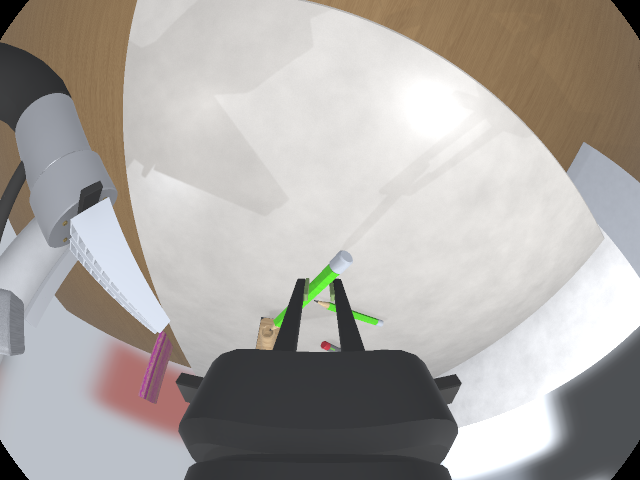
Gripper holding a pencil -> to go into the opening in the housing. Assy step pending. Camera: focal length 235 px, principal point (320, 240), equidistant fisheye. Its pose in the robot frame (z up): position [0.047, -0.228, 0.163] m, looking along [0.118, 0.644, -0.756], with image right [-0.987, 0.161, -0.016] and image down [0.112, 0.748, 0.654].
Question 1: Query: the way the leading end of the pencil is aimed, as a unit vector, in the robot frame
[0.65, 0.76, -0.02]

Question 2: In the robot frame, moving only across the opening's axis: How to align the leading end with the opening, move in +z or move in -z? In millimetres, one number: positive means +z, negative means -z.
-20

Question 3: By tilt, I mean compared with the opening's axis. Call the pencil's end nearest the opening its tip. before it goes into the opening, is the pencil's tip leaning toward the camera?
no

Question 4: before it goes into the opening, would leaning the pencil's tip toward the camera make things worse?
no

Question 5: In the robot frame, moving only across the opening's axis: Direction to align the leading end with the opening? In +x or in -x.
+x

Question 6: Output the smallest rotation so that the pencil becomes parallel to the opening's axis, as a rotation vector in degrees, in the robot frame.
[1, 0, 21]

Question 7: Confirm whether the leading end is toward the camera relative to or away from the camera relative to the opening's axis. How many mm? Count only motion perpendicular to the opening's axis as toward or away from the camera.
Toward, 20 mm

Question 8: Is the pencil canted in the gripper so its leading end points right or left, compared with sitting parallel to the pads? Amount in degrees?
Left, 31 degrees
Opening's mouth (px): (267, 331)
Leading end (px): (269, 330)
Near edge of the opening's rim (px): (267, 336)
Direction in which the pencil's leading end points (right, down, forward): [-0.52, 0.63, 0.58]
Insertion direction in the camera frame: [-0.18, 0.74, 0.65]
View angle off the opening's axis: 26 degrees

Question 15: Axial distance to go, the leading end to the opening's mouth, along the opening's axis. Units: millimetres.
Hard to tell from this far: probably 36 to 65 mm. A closer look would settle it.
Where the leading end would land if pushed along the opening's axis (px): (269, 347)
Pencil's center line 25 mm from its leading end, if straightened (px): (270, 318)
